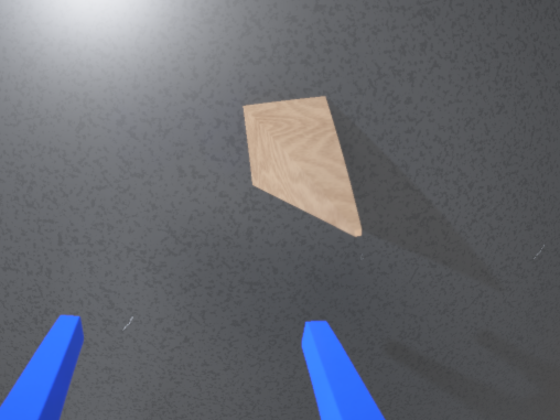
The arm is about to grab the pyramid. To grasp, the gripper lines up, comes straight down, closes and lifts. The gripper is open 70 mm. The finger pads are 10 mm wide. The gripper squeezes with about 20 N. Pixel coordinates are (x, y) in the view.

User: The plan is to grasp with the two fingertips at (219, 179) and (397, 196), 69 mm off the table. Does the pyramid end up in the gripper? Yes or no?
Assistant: Yes
